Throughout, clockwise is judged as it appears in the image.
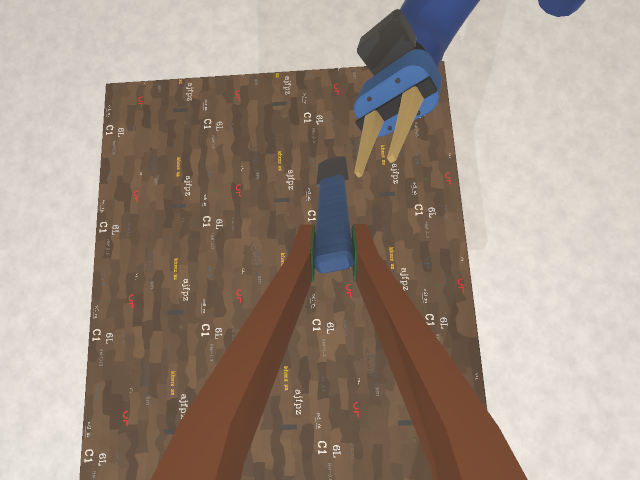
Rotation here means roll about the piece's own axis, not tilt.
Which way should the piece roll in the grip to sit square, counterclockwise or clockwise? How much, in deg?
14° clockwise

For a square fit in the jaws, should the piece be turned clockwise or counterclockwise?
clockwise
